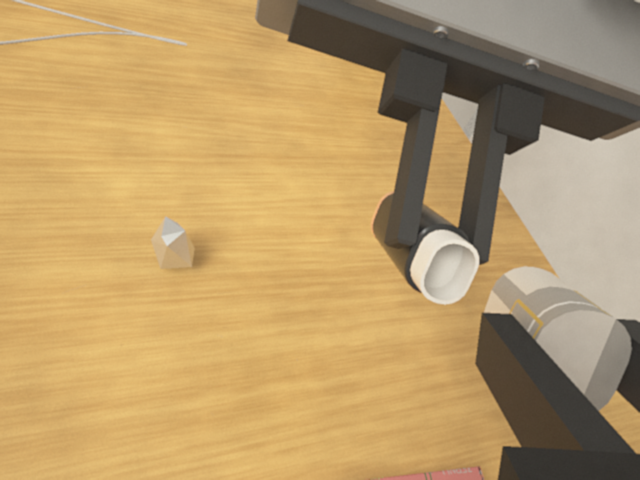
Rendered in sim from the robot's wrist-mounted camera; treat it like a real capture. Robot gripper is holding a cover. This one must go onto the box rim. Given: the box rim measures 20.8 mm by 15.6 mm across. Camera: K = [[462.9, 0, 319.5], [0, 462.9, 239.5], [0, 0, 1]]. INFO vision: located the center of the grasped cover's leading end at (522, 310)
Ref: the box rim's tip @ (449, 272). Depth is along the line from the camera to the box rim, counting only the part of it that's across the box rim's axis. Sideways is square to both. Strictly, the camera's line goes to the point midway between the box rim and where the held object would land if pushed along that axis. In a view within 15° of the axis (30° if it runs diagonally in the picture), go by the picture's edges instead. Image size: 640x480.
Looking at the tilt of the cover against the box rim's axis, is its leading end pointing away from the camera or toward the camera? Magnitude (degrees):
7° away
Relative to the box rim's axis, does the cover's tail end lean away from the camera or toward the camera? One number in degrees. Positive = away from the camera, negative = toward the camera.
-7
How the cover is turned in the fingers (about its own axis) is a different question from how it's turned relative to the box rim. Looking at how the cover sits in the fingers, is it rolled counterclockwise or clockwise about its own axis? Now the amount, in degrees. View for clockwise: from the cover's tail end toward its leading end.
11° clockwise
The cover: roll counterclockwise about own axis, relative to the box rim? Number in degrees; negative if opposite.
7
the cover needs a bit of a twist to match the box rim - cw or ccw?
cw
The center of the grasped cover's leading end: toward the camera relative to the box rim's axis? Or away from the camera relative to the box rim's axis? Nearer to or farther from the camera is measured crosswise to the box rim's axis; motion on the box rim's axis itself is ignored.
Away
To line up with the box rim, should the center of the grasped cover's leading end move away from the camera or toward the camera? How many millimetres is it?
8.8 mm toward
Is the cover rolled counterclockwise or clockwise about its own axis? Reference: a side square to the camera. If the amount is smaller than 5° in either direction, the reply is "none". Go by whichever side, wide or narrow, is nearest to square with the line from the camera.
Counterclockwise
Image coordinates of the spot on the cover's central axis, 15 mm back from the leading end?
(547, 337)
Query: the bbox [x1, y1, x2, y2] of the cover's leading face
[481, 266, 563, 353]
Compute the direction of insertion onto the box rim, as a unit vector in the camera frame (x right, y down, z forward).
[-0.08, -0.28, 0.96]
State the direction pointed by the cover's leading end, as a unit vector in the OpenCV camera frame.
[0.05, -0.24, 0.97]
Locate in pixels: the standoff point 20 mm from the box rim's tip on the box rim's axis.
(476, 299)
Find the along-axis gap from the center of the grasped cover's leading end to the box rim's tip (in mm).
24.4
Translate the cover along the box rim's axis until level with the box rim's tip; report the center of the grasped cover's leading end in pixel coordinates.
(482, 276)
